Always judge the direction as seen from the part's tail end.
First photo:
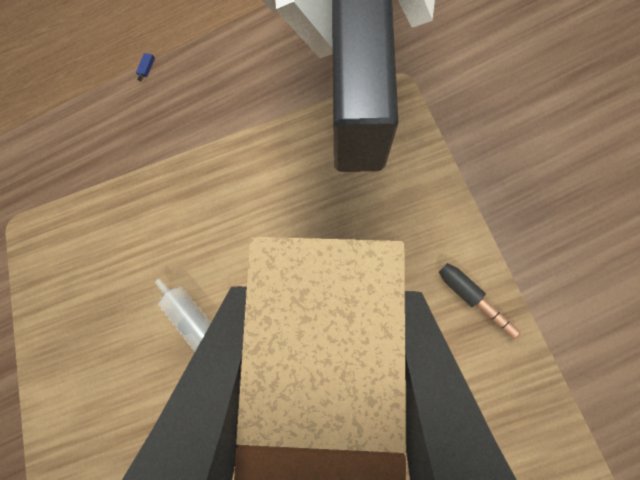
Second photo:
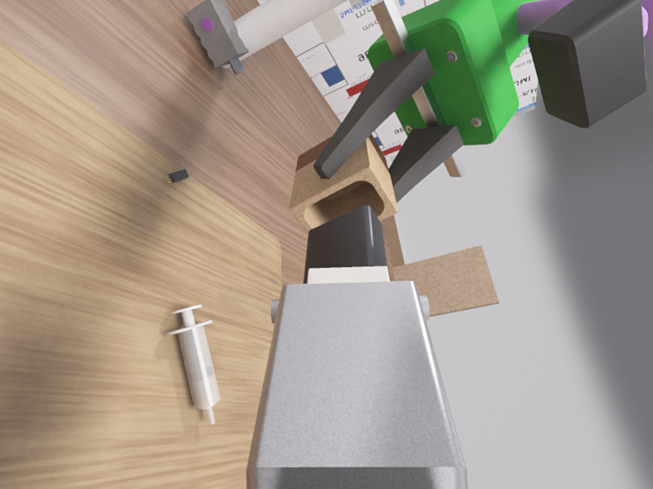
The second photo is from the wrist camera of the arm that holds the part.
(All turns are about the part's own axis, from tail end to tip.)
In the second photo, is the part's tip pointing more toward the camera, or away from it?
Away

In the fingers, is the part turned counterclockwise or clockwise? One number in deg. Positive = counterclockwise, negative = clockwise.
27
